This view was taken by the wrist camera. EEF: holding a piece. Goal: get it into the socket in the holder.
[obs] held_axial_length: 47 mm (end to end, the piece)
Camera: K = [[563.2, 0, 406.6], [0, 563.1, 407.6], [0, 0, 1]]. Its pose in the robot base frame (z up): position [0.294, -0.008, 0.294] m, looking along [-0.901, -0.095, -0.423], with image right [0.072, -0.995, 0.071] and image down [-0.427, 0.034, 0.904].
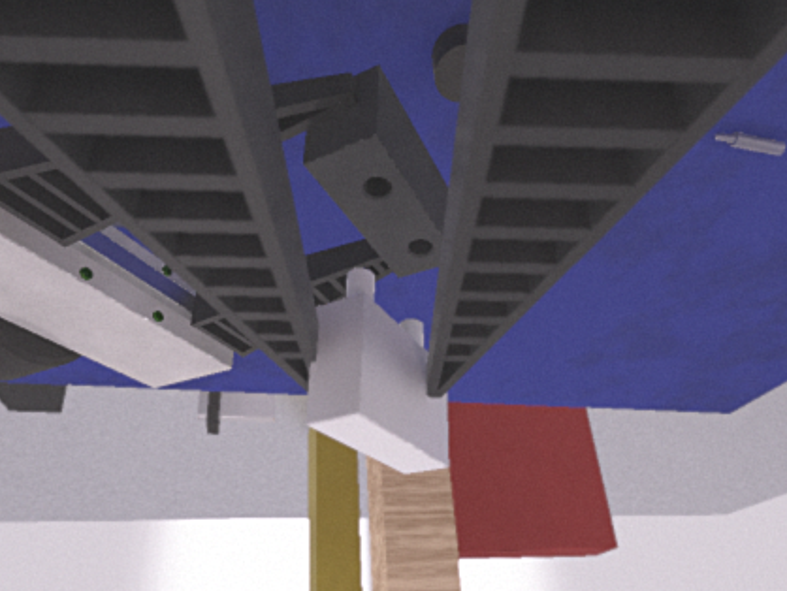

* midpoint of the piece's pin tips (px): x=387, y=301
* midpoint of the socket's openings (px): x=400, y=220
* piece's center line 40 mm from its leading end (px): x=385, y=424
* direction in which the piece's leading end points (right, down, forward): [0.00, -0.93, 0.38]
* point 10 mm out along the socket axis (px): x=400, y=246
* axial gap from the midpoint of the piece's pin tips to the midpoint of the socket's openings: 27.6 mm
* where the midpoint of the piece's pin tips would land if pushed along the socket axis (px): x=389, y=227
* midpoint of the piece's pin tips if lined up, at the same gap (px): x=399, y=294

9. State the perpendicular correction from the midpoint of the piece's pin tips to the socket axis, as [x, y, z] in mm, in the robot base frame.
[3.6, -3.2, 0.4]

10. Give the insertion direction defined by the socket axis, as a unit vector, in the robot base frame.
[0.05, -0.08, -1.00]

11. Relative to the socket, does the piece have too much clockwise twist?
No.

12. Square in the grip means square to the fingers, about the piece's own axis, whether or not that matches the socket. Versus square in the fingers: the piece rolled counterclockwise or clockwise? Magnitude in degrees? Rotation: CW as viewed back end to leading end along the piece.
counterclockwise, 30°

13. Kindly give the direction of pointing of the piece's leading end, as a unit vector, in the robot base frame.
[0.06, -0.07, -1.00]

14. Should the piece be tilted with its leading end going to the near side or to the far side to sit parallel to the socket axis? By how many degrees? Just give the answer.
0°

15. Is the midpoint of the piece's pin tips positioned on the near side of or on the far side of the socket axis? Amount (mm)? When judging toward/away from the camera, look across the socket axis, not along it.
far side, 3.5 mm

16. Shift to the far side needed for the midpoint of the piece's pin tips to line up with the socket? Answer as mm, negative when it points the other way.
-3.5

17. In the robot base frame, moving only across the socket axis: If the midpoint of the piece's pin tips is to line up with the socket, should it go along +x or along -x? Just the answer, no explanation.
+x
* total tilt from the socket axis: 0°
